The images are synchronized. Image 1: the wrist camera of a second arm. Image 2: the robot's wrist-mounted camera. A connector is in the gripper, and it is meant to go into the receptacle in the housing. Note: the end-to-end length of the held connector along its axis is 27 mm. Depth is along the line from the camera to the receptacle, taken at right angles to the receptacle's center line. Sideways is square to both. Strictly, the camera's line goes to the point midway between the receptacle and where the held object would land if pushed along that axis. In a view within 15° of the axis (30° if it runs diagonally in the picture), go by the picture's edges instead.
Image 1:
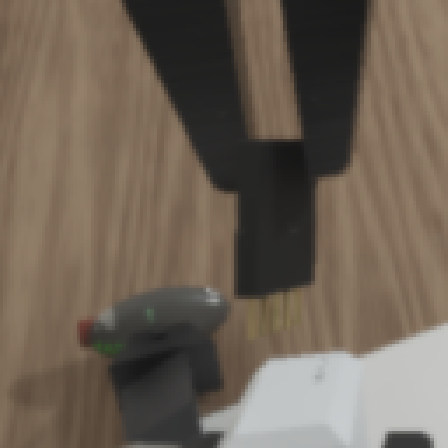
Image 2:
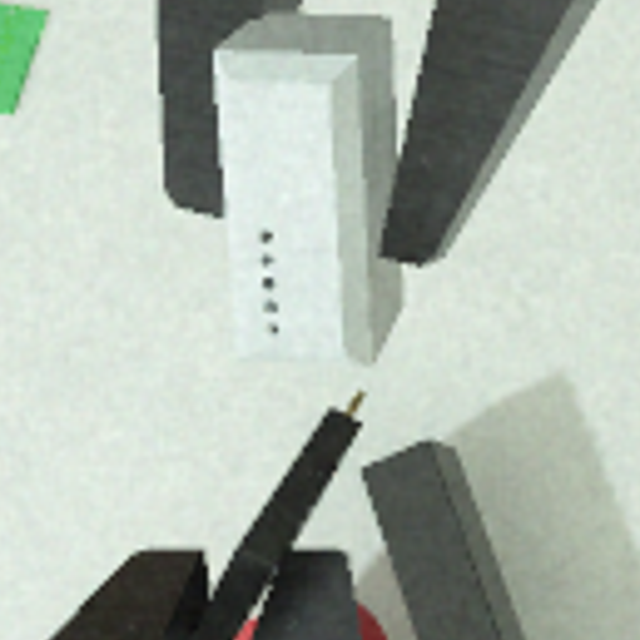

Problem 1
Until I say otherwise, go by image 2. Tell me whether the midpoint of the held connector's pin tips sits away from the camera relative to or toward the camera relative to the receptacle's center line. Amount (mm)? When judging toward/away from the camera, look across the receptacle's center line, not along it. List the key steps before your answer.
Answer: Image 2: tip at [340, 430], receptacle at [268, 284]
Image 1: tip at [275, 331], receptacle at [320, 370]
Let g be the gap along the axis, d the offset away from image 2's camera, and s the offset to the right in image 2
s ≈ 13.6 mm
In image 2 it looks 7.8 mm out along the axis: 0.53 g + 0.85 d - 0.07 s = 7.8
In image 1 it looks 6.0 mm out along the axis: 0.97 g + 0.21 d + 0.15 s = 6.0
Solving: g = 2.1 mm, d = 9.0 mm
Answer: away, 9.0 mm

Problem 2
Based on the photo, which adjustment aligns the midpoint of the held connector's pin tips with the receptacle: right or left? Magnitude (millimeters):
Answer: left, 13.6 mm

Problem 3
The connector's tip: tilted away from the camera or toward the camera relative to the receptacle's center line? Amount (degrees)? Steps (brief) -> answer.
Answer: Tip at [340, 430]
20 mm back along its center line: [258, 560]
If it were straight, that would be at [277, 553]
The difference has a component of 16.4 px away from the camera
At about 9.57 px/mm, that's 16.4 / 9.57 = 1.7 mm
Its rear end leans asin(1.7 / 20) = 5° that way, so its tip points toward the camera
Answer: toward, 5°

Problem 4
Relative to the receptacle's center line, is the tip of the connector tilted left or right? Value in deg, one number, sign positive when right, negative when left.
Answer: 3

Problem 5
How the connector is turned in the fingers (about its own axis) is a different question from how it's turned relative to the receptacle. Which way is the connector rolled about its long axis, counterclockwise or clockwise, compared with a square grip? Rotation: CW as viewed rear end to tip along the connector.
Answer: clockwise

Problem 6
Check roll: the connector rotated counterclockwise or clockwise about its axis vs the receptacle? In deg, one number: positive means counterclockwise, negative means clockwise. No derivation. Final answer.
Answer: -28

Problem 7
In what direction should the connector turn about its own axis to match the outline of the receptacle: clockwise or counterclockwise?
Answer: counterclockwise
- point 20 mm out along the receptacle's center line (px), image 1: [307, 212]
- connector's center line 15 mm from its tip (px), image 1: [277, 223]
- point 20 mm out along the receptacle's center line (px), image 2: [193, 387]
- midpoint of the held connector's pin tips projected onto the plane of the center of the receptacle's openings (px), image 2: [346, 419]
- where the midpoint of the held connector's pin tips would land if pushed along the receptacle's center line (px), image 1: [276, 346]
